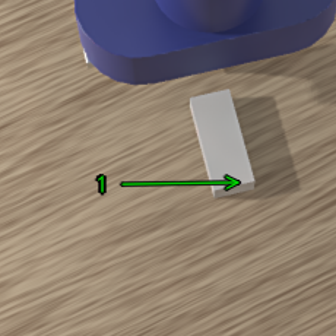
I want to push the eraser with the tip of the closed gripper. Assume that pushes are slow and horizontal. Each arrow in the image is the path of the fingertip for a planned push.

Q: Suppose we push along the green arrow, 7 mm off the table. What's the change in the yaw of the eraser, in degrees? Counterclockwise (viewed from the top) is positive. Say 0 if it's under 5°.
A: 34
